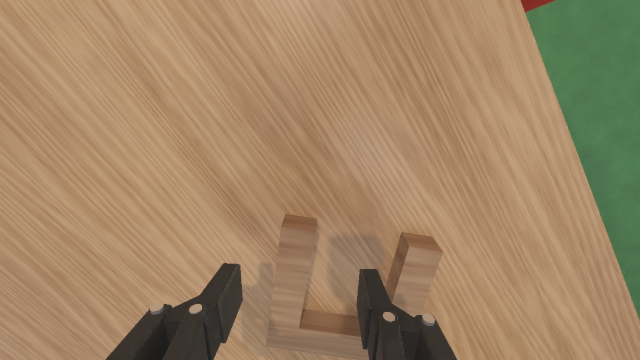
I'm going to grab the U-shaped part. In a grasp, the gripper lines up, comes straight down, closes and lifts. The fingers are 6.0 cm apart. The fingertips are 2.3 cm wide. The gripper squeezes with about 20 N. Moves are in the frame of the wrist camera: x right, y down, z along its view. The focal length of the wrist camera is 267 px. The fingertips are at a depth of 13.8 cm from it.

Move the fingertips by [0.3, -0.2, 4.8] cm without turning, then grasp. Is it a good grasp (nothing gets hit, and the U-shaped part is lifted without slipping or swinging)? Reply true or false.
true
